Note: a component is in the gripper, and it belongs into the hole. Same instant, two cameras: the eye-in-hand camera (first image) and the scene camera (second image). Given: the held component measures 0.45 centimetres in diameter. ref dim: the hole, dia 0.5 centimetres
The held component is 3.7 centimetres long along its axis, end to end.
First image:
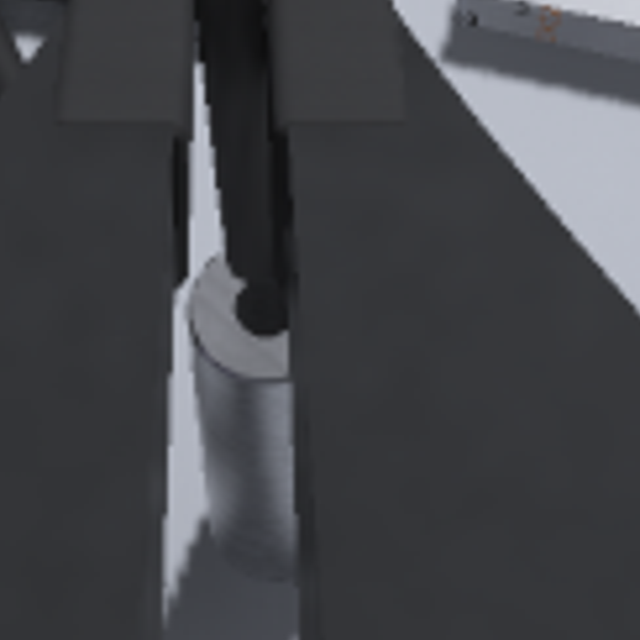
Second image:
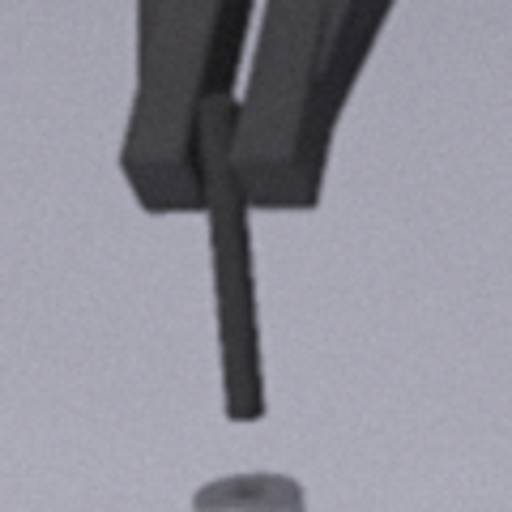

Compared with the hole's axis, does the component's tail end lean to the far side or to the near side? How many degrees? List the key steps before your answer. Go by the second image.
Leading end at [245, 414]
30 mm back along its center line: [223, 159]
If it were straight, that would be at [221, 152]
The difference has a component of 6.4 px to the near side
At about 2.69 px/mm, that's 6.4 / 2.69 = 2.4 mm
Its tail end leans asin(2.4 / 30) = 5° that way, so its leading end points to the far side
So: 5° to the near side
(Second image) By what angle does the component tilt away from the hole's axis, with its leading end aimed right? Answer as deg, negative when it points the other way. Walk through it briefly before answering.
Leading end at [245, 414]
30 mm back along its center line: [223, 159]
If it were straight, that would be at [221, 152]
The difference has a component of 1.7 px right
At about 9.43 px/mm, that's 1.7 / 9.43 = 0.2 mm
Its tail end leans asin(0.2 / 30) = 0° that way
So: 0
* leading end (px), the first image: [255, 256]
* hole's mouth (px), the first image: [266, 307]
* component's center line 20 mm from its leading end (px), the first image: [239, 107]
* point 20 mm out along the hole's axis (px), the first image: [261, 187]
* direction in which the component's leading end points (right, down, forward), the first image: [0.06, 0.66, 0.75]
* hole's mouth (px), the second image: [247, 491]
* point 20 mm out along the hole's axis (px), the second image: [230, 319]
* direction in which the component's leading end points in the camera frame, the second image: [0.03, 0.94, 0.34]
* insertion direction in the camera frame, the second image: [0.05, 0.96, 0.26]
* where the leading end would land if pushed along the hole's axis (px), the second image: [253, 491]
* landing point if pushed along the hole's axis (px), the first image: [257, 308]
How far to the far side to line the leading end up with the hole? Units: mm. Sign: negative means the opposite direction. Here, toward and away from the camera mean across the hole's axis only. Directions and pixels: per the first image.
0.0
